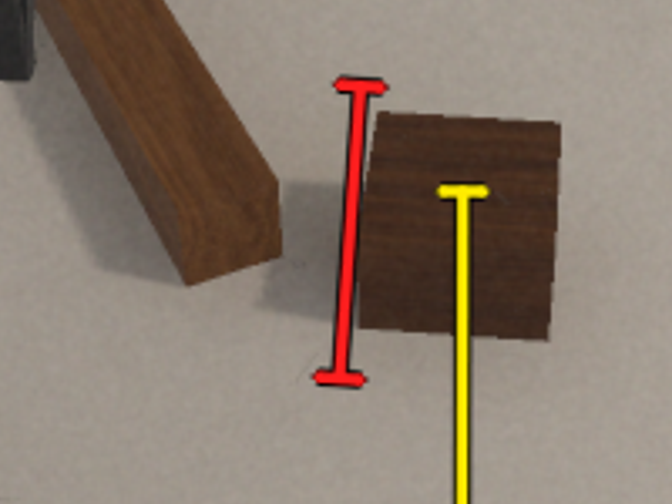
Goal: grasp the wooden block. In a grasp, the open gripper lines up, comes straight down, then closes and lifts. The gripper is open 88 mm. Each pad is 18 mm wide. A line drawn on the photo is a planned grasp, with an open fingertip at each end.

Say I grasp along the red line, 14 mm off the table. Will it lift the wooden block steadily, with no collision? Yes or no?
Yes
